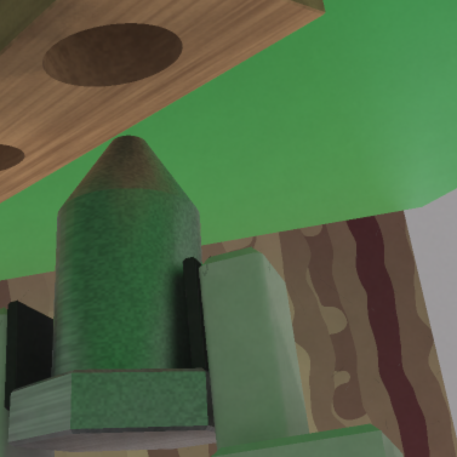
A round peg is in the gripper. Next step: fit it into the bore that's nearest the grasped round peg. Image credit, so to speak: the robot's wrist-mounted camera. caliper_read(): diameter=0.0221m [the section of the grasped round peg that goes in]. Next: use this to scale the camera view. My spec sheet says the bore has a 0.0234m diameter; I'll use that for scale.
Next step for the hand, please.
Swing the round peg's rear end 8° right and 12° away from the camera, pivoting on its leading end. Then guide it straight in.
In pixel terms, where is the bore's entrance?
[113, 57]
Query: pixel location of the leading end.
[128, 144]
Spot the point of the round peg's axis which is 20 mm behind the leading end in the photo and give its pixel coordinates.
[129, 259]
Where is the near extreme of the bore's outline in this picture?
[107, 24]
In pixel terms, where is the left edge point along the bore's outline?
[43, 68]
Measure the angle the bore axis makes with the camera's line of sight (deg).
66°
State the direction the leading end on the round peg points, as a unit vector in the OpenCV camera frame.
[-0.05, -0.93, 0.36]
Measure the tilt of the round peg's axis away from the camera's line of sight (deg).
61°
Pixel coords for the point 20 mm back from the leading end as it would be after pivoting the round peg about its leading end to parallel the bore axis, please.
[149, 263]
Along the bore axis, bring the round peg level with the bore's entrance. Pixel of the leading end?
[113, 58]
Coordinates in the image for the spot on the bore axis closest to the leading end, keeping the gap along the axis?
[128, 144]
